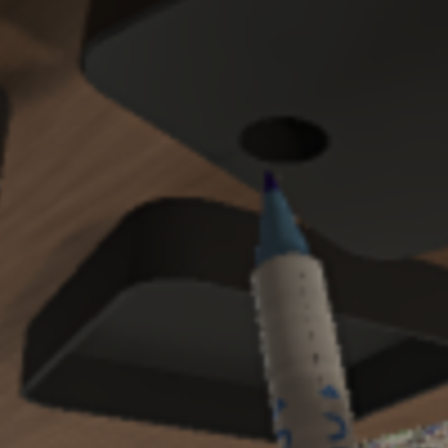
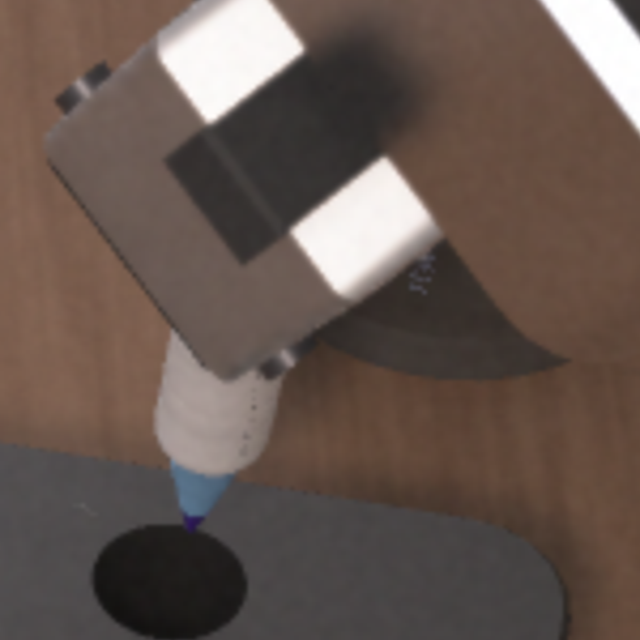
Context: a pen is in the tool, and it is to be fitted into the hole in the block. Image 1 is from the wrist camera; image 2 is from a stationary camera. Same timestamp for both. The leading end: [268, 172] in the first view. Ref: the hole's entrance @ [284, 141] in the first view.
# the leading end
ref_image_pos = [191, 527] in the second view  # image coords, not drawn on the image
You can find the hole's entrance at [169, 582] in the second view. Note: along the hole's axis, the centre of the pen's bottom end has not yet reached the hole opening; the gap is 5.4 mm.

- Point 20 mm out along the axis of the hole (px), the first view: [280, 259]
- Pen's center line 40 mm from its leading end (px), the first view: [311, 409]
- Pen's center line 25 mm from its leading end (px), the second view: [220, 388]
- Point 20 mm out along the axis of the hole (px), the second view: [192, 429]
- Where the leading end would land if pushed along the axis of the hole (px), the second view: [184, 567]
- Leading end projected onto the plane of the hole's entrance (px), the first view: [269, 142]

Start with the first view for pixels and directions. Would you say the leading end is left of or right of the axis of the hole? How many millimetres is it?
Left, 2.2 mm

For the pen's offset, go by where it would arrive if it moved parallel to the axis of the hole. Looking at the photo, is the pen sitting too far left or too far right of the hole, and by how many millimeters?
Too far left, 2.2 mm

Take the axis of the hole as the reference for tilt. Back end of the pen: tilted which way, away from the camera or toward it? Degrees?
Toward the camera, 10°

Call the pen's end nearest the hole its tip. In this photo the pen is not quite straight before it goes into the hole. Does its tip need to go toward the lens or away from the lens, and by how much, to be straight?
Toward the lens, 10°

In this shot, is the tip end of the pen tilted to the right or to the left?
It's tilted to the left.

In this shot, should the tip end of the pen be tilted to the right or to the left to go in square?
It should be tilted to the right.

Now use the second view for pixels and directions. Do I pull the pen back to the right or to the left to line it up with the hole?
left

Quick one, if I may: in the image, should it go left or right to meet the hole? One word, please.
left
